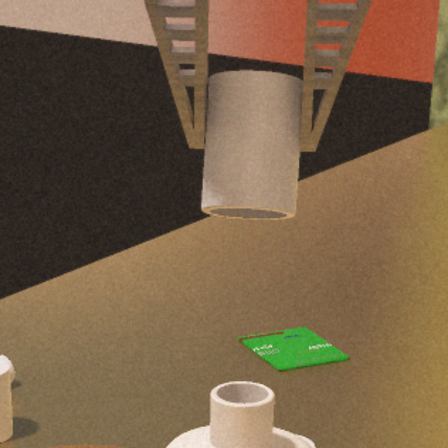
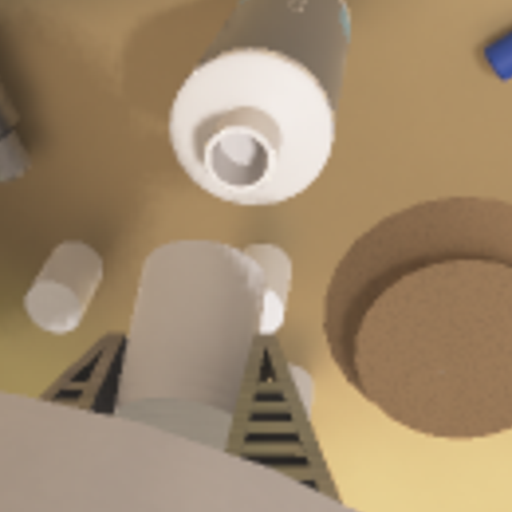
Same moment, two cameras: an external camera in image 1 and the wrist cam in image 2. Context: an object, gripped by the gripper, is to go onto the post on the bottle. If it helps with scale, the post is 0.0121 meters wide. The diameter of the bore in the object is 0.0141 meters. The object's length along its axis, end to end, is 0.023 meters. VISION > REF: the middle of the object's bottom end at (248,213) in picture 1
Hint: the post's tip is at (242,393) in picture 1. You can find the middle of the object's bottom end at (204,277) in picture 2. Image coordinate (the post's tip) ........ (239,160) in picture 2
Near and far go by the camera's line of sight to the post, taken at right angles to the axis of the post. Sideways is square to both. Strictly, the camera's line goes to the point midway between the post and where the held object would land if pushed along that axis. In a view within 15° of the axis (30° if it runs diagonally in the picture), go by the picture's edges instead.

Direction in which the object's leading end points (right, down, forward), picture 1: [-0.06, 0.99, 0.09]
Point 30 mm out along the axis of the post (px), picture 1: (247,239)
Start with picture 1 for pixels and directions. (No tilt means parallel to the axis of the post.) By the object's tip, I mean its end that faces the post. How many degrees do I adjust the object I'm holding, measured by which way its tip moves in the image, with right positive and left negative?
2.0°
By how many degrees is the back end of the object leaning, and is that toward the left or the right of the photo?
2.0°, toward the right.
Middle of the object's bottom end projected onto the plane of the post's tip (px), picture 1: (242,387)
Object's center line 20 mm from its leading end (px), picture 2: (183,406)
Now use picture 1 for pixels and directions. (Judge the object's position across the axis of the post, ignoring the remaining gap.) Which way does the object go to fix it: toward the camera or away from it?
Toward the camera, 2.8 mm.
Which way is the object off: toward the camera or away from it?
Away from the camera, 2.8 mm.
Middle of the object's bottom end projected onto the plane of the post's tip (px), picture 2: (240,175)
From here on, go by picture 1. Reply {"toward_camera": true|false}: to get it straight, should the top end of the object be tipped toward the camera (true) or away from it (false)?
{"toward_camera": true}
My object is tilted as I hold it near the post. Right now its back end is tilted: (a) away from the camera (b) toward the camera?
a
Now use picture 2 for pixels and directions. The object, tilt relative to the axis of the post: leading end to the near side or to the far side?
Near side
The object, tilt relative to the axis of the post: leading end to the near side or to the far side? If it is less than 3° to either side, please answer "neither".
Near side
